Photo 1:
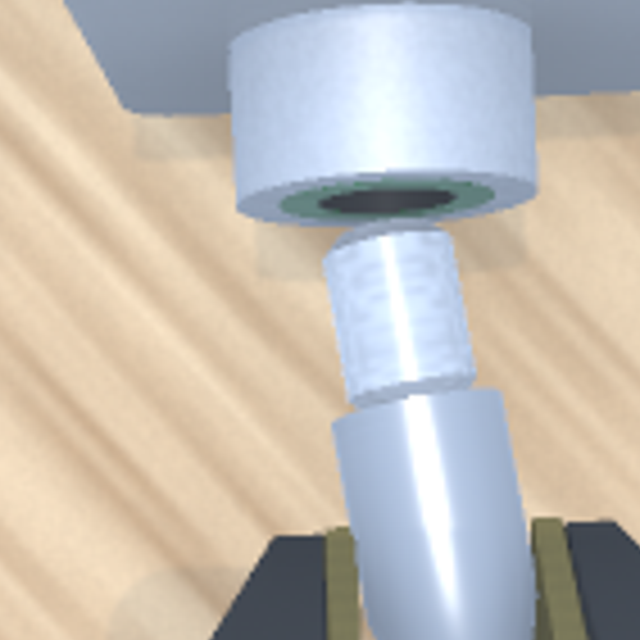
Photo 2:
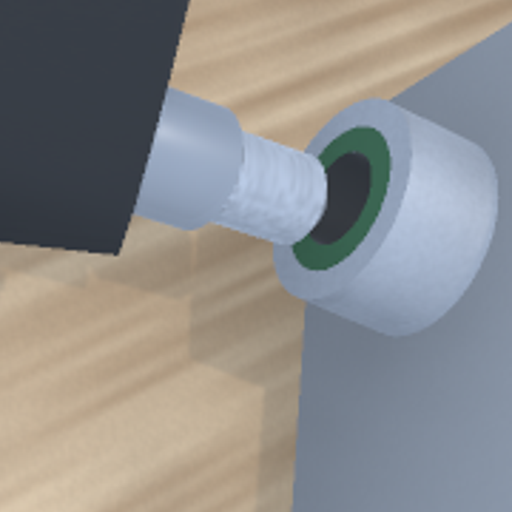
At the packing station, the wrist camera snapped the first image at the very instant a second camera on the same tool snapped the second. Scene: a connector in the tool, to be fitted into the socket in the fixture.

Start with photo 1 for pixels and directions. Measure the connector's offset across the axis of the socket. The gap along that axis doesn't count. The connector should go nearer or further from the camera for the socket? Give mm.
Nearer, 3.7 mm.
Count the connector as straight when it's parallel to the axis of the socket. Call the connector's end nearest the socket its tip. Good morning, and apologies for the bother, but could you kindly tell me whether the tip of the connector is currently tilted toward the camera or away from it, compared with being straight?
Away
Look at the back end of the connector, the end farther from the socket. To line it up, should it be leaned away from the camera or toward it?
Away
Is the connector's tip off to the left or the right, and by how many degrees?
The left, 8°
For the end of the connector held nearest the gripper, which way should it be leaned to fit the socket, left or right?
left
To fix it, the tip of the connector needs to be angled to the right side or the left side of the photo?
It needs to be angled to the right side.
